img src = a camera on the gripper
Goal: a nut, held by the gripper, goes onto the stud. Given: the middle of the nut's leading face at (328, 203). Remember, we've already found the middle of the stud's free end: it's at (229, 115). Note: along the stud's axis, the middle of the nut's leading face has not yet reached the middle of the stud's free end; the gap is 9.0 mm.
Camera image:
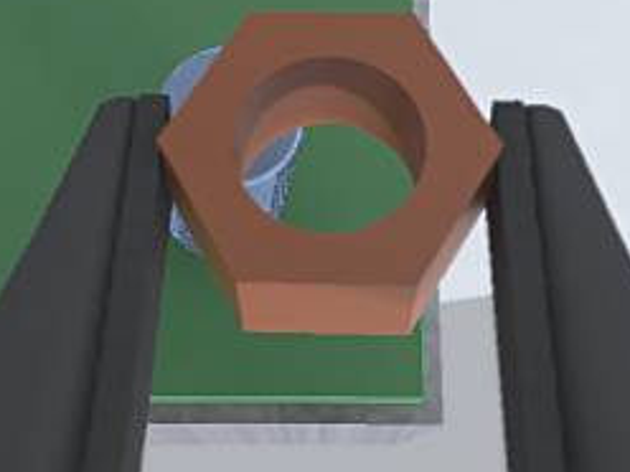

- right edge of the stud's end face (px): (303, 116)
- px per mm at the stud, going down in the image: 12.3
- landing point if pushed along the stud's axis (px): (317, 229)
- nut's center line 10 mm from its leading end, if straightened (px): (343, 167)
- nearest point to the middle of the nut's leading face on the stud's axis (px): (233, 79)
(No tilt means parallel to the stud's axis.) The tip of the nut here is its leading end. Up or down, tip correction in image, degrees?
Up 9°
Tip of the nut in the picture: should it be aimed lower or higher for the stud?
higher
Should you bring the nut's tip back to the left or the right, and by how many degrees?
The left, 5°
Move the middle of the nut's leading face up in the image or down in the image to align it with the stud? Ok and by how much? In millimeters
up, 9.0 mm
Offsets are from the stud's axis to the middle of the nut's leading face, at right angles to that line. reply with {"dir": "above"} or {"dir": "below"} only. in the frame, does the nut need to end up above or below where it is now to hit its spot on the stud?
{"dir": "above"}
